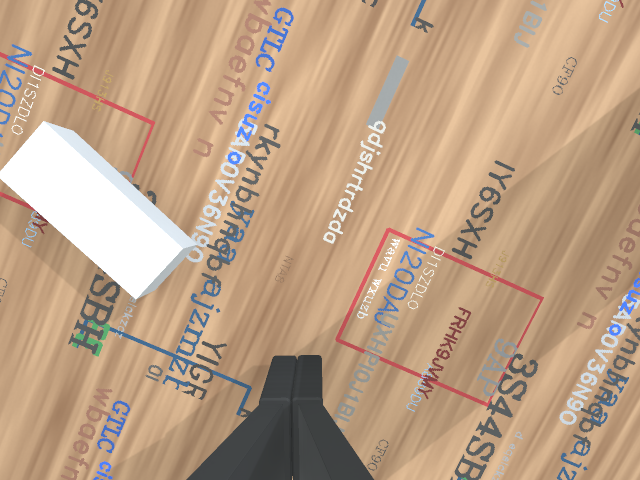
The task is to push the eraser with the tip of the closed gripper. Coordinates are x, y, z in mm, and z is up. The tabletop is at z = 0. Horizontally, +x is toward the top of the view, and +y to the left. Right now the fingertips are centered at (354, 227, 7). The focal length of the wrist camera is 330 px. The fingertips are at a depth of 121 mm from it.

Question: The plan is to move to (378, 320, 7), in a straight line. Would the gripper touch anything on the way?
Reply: No.
